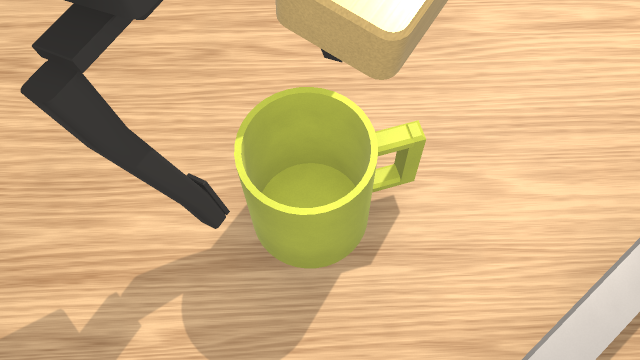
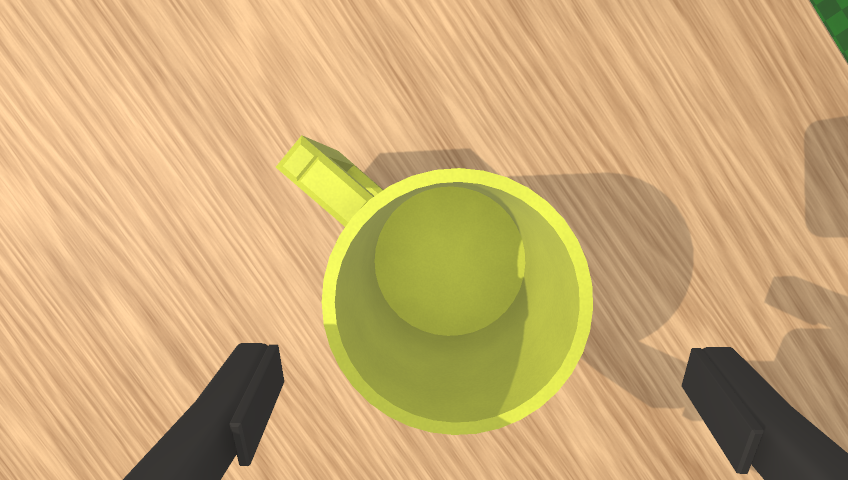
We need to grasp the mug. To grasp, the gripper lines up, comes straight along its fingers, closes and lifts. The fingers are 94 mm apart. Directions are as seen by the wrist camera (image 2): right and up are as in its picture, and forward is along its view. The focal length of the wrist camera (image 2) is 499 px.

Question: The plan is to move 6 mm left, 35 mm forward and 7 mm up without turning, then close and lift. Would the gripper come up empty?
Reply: No

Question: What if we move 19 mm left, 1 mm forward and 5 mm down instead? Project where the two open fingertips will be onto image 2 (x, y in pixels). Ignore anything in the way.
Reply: [201, 381] and [600, 385]

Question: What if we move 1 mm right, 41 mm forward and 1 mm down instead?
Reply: [321, 332] and [619, 335]
